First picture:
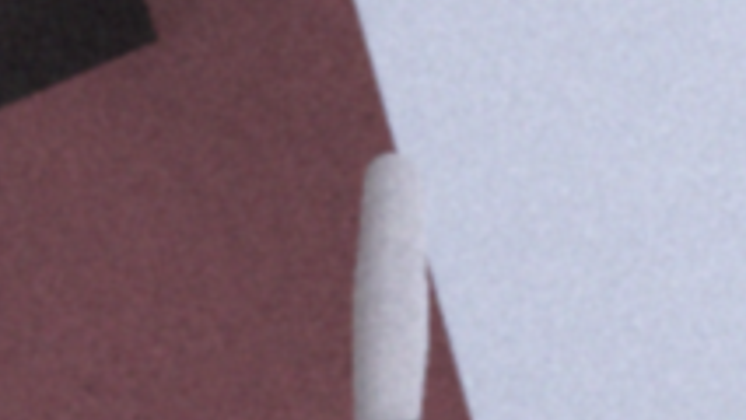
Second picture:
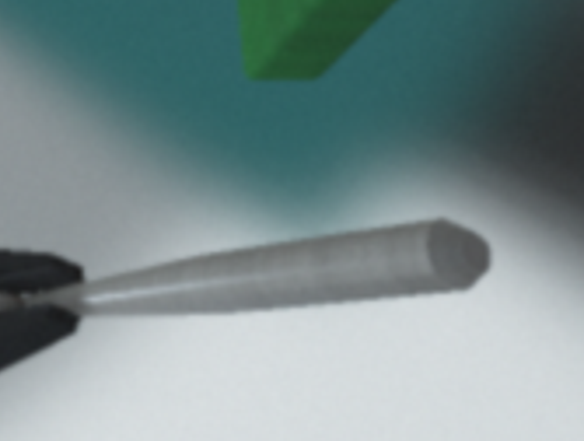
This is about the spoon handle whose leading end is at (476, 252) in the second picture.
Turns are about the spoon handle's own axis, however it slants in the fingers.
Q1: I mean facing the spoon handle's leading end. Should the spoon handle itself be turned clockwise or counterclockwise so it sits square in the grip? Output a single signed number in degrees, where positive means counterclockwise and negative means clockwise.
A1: 5
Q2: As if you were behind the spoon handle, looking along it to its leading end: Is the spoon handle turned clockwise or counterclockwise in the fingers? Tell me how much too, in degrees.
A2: counterclockwise, 5°
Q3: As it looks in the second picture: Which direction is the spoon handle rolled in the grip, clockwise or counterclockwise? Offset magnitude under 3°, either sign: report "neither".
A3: clockwise
